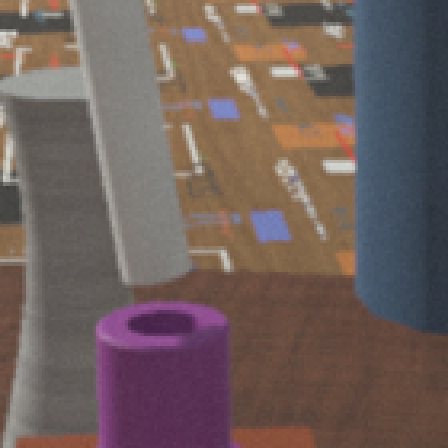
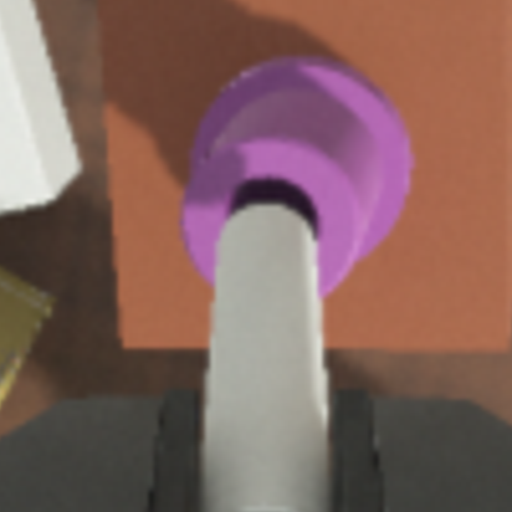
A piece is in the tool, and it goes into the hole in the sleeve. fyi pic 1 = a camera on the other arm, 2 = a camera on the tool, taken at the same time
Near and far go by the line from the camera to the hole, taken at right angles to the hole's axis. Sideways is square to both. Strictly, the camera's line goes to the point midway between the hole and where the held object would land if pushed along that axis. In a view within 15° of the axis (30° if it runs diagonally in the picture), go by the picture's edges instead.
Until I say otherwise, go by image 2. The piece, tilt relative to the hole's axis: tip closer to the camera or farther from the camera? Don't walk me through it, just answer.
Farther

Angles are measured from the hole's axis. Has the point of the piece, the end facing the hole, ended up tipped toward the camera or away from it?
Away from it

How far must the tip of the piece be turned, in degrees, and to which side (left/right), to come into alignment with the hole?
8 degrees, right

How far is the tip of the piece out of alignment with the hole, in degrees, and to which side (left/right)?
8 degrees, left

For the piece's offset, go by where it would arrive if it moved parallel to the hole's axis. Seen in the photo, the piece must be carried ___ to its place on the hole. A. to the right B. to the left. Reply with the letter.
B

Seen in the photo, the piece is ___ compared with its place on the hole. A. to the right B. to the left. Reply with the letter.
A
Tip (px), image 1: (156, 272)
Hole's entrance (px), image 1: (163, 323)
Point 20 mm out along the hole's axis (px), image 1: (159, 132)
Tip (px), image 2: (266, 250)
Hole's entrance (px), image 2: (269, 224)
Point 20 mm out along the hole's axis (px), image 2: (222, 310)
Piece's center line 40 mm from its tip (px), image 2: (266, 466)
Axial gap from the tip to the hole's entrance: 5.3 mm
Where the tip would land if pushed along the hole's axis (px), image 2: (277, 229)
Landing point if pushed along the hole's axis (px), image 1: (157, 322)

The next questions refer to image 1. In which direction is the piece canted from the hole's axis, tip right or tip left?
Right

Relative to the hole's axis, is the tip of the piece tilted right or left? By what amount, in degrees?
Right, 9°
